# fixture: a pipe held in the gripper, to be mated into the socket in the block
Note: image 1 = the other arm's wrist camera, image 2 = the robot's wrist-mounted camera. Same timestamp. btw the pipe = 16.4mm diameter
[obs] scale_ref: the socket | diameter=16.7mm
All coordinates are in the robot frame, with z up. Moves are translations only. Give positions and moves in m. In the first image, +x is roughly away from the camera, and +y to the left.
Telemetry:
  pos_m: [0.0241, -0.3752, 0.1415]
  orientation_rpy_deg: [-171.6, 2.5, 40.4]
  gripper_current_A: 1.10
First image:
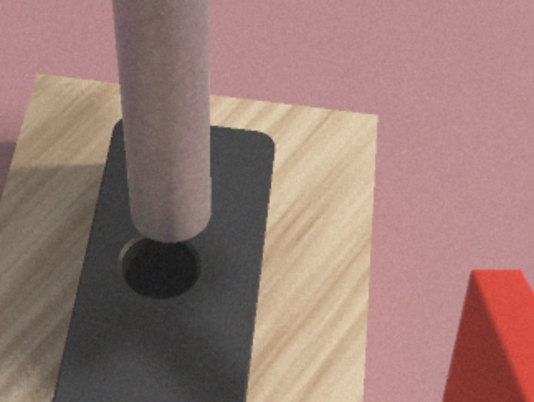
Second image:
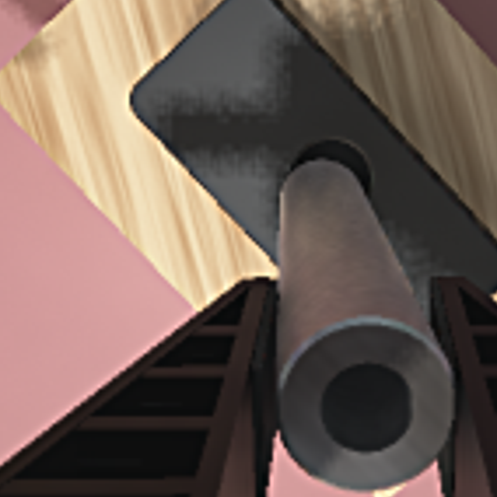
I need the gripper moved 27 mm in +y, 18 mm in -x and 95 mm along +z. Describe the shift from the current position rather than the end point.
[-0.0180, 0.0270, 0.0950]
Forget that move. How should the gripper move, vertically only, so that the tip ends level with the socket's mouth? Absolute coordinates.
[0.0241, -0.3752, 0.1234]
